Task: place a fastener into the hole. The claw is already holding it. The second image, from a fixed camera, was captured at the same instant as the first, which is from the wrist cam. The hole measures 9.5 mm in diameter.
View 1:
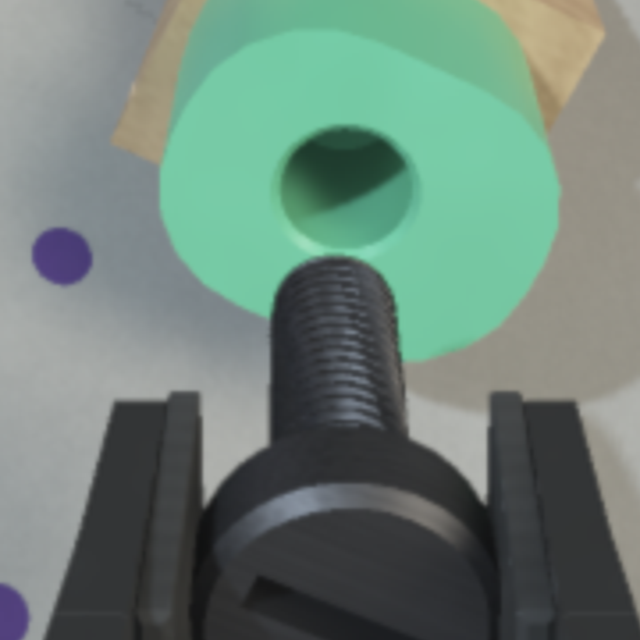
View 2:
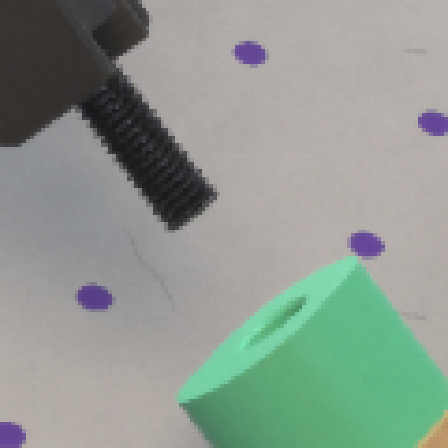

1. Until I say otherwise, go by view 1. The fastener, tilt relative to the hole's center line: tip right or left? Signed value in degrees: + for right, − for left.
-1.0

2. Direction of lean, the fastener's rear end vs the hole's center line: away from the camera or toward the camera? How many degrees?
0.1° away
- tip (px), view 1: (333, 307)
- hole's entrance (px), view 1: (346, 193)
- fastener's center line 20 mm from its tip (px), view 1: (341, 495)
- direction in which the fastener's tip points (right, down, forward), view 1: [-0.03, -0.31, 0.95]
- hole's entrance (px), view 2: (271, 323)
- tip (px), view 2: (193, 213)
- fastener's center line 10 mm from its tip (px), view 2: (143, 147)
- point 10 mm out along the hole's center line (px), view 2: (222, 257)
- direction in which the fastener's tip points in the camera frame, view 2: [0.61, 0.78, 0.17]
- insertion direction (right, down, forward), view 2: [0.60, 0.78, 0.15]
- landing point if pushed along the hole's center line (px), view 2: (273, 320)
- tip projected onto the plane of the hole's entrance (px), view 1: (332, 192)
